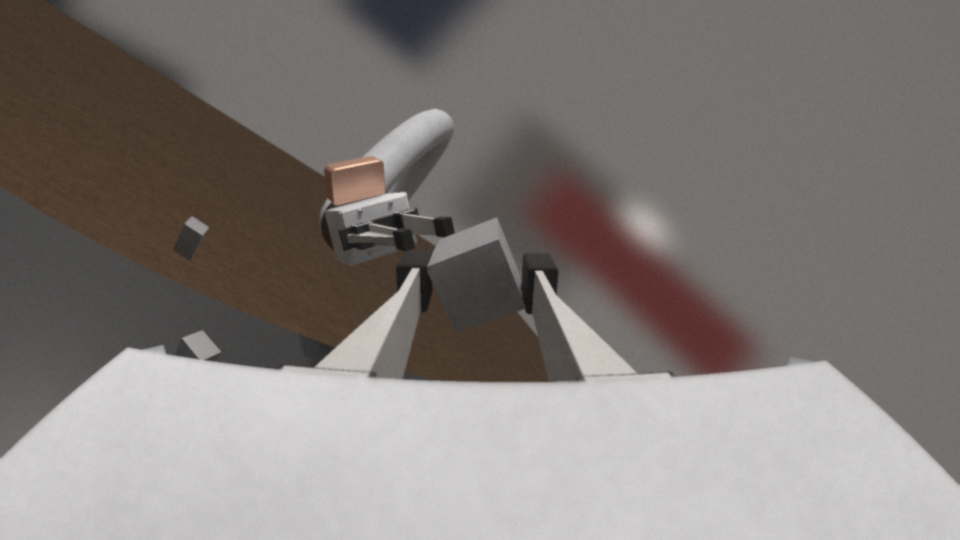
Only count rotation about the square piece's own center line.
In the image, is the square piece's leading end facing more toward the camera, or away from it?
Away
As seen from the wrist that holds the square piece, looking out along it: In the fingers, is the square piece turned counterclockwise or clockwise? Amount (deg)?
Counterclockwise, 23°
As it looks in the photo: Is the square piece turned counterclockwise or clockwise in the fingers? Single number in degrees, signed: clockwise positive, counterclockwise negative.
-23
